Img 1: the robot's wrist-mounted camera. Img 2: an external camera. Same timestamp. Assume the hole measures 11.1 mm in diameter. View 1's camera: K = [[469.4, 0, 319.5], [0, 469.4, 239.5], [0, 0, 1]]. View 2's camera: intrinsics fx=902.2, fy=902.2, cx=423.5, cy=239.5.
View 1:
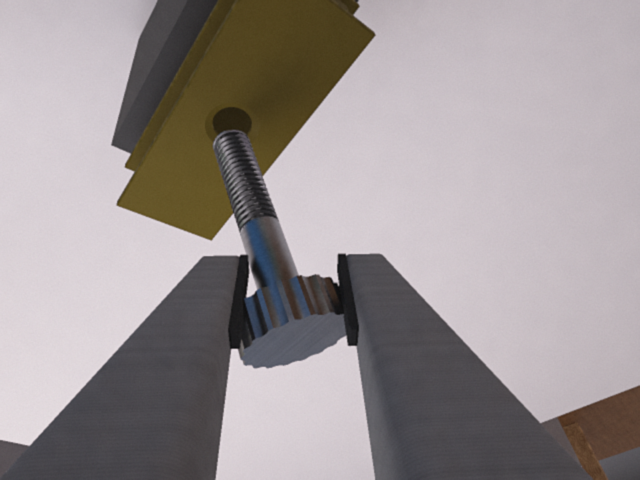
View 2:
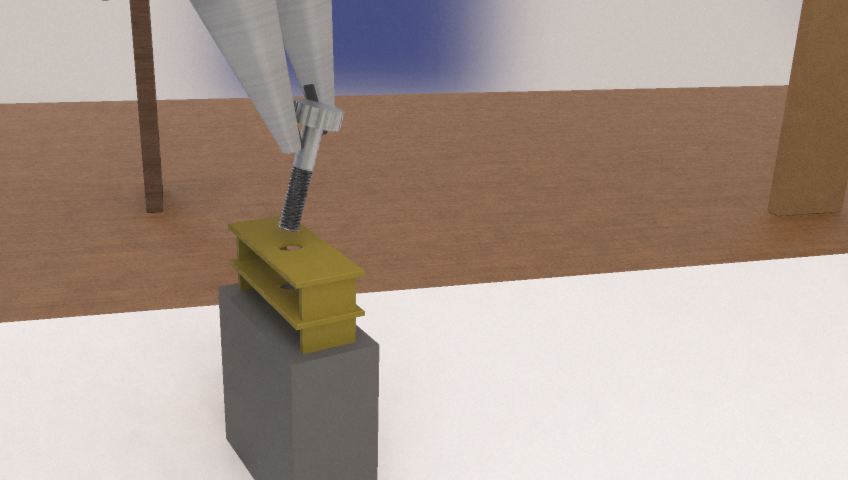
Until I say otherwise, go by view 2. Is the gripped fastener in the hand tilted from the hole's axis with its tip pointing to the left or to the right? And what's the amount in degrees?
left, 14°

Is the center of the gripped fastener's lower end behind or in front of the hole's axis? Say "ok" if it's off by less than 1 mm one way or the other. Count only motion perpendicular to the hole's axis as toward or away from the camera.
ok

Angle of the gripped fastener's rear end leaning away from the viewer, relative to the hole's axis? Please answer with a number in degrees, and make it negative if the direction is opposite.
4

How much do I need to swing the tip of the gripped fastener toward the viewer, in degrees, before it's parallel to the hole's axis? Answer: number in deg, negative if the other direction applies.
-4

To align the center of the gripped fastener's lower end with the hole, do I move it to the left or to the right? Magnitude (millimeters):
right, 0.8 mm
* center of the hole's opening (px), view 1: (232,127)
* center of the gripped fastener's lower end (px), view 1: (230,142)
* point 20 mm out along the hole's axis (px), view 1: (234,171)
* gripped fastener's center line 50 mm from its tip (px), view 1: (285,305)
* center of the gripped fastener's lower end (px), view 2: (288,228)
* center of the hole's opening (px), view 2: (290,245)
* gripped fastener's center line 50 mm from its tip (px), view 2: (313,124)
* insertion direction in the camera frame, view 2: [-0.03, 0.94, 0.34]
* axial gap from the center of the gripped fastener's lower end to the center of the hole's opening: 8.4 mm
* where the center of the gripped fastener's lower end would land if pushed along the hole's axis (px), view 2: (288,245)
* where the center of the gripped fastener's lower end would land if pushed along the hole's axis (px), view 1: (230,125)

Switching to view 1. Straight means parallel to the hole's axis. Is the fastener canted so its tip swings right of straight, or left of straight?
Left

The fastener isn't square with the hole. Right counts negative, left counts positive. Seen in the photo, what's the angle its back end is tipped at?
-12°
